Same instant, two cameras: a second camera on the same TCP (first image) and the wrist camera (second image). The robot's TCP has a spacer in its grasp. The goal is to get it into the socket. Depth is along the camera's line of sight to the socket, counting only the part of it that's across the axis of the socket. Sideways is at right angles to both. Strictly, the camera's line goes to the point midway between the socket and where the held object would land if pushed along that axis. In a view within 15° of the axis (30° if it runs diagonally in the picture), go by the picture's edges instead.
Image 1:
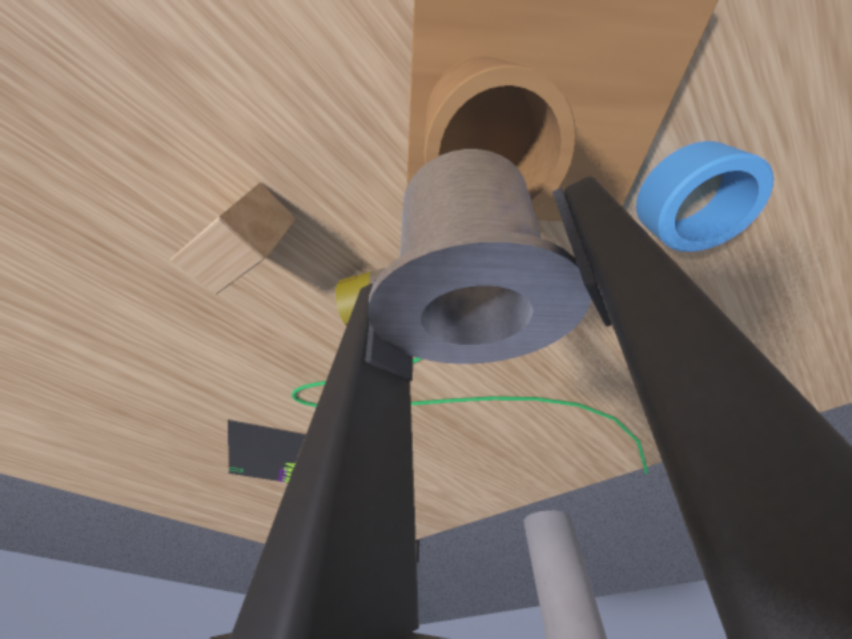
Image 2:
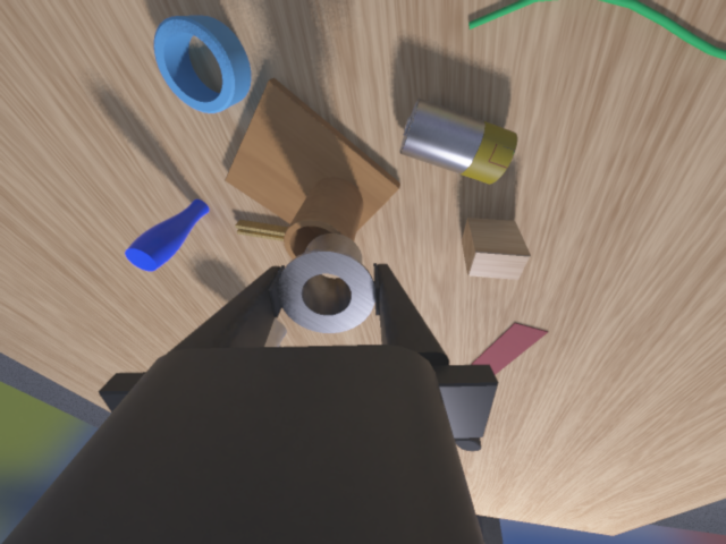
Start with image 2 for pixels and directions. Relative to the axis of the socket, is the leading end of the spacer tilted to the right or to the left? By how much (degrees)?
2.9° left
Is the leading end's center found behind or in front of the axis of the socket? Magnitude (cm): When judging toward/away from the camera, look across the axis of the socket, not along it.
0.63 cm in front
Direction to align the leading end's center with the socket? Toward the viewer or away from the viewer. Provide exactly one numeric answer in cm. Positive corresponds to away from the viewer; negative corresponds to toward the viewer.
0.63
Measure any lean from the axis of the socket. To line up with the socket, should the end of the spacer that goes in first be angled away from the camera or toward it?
toward
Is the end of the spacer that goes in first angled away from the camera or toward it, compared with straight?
away
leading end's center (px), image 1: (464, 208)
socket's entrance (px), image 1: (498, 157)
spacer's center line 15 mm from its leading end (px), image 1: (469, 256)
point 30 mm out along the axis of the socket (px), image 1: (528, 207)
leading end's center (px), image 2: (333, 260)
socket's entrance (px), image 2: (316, 248)
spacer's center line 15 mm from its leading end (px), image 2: (330, 276)
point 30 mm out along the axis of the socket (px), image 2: (298, 291)
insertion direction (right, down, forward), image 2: [0.15, -0.66, 0.74]
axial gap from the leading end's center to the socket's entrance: 1.02 cm
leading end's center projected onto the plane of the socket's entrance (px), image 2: (338, 247)
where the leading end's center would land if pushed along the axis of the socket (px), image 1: (461, 192)
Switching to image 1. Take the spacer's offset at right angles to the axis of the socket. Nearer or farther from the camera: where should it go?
nearer
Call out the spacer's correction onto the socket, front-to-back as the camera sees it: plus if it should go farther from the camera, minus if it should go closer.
-3.8 mm
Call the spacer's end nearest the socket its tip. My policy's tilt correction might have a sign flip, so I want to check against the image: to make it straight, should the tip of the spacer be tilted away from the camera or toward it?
The tip should be tilted away from the camera.
